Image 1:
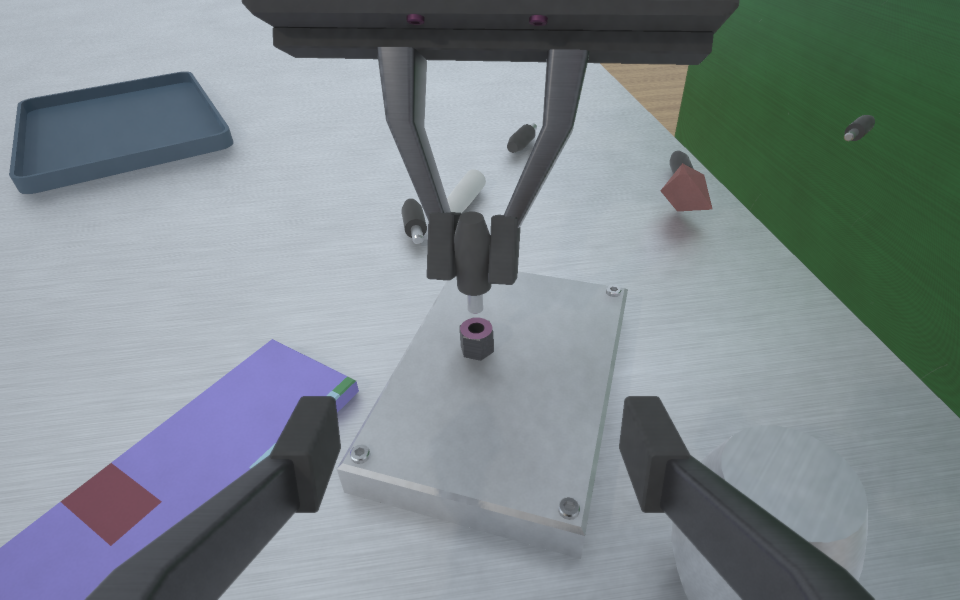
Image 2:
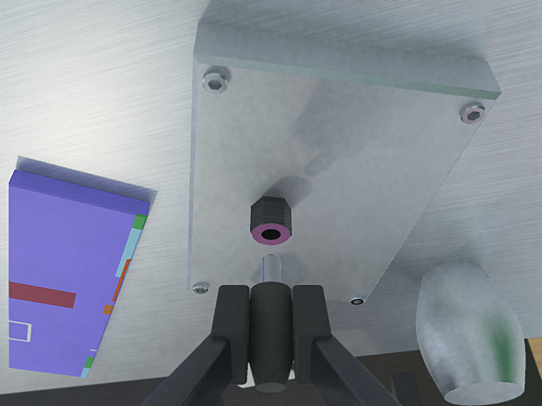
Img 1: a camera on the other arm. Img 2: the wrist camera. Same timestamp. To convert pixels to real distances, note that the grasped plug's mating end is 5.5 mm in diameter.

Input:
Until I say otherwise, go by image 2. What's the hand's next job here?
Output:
It's lined up and straight, so guide it straight in.
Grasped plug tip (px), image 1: x=475, y=310
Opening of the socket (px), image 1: x=476, y=328
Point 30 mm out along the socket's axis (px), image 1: x=473, y=258
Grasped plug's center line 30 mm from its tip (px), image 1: x=472, y=236
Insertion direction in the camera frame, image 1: [0.03, 0.78, 0.63]
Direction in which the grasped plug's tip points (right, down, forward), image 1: [0.03, 0.78, 0.63]
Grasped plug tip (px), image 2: x=271, y=257
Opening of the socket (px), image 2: x=271, y=234
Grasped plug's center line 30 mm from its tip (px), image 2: x=270, y=359
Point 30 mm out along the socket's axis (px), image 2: x=271, y=328
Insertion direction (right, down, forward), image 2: [0.00, -0.78, 0.62]
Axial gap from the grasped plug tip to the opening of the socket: 8 mm
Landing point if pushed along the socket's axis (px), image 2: x=271, y=234
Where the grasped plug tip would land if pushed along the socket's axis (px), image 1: x=476, y=328
